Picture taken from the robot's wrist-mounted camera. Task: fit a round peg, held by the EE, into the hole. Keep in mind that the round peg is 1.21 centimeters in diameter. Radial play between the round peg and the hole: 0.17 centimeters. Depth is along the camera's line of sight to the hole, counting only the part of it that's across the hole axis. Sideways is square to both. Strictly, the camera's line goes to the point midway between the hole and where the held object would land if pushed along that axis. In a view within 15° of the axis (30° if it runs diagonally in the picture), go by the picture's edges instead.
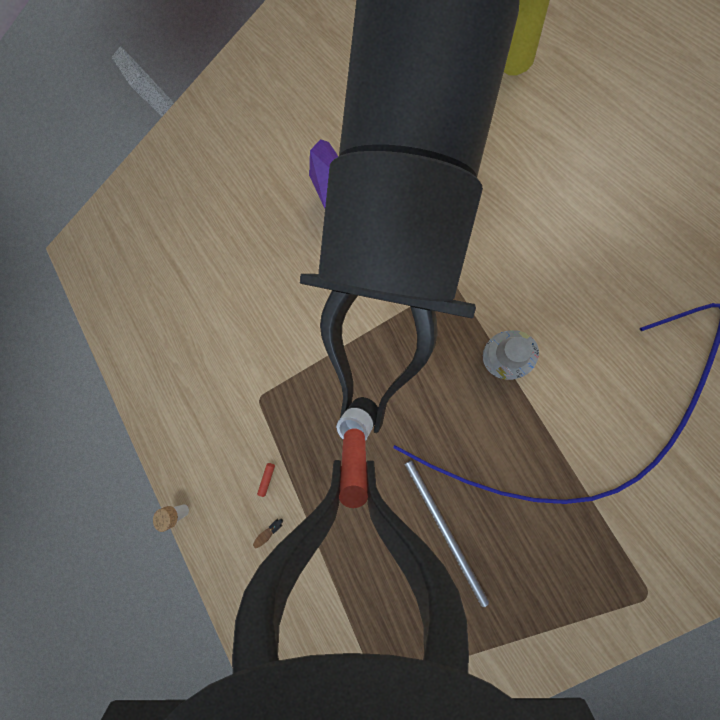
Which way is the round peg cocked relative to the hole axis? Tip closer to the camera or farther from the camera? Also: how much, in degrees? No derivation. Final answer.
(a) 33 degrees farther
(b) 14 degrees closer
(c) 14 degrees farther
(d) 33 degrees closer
c

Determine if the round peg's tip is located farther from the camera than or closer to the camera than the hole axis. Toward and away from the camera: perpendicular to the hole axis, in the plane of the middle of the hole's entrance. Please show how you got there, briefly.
Tip at (354, 437), hole at (351, 431)
Gap along the axis ≈ 9.1 mm
Pushed straight in, it lands at (359, 428)
Its miss has a component of 6.8 px closer to the camera
Scale that way ≈ 1.29 px/mm
Offset = 6.8 / 1.29 = 5.3 mm
Answer: Closer

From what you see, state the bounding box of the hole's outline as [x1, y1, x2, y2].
[339, 420, 364, 442]

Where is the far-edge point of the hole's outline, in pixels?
(346, 439)

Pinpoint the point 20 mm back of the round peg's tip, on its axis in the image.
(353, 461)

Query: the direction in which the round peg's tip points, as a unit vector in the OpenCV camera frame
[-0.01, -0.35, 0.94]

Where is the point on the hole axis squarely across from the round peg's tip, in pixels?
(345, 440)
